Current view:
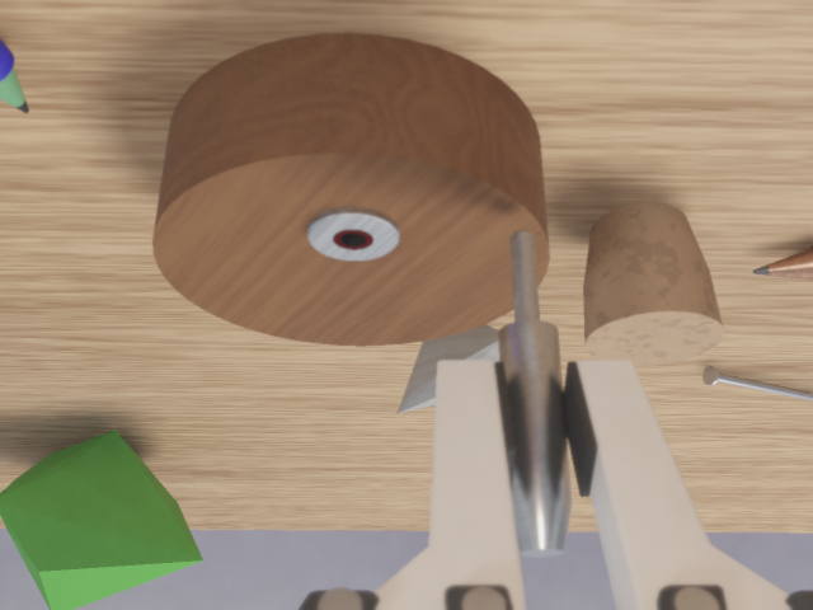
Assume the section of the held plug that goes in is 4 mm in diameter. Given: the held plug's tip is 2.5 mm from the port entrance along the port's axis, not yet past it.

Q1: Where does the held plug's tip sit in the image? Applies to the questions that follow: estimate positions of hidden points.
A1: x=521, y=234

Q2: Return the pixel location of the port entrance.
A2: x=353, y=239

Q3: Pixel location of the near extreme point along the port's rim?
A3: x=352, y=232

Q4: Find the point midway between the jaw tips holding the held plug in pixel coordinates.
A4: x=532, y=385

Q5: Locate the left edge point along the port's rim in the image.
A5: x=339, y=239

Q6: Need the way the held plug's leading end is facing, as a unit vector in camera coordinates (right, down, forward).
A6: [0.00, -0.90, 0.44]

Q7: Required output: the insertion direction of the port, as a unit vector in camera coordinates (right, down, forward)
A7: [0.00, -0.90, 0.44]

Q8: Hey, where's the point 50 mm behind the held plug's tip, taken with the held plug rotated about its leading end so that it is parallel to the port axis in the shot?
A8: x=541, y=538

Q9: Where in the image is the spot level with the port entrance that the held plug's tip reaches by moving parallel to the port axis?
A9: x=521, y=221

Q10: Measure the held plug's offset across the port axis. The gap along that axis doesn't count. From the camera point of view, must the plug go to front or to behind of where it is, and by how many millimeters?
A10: To behind, 5.0 mm

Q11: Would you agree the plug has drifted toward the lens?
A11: Yes
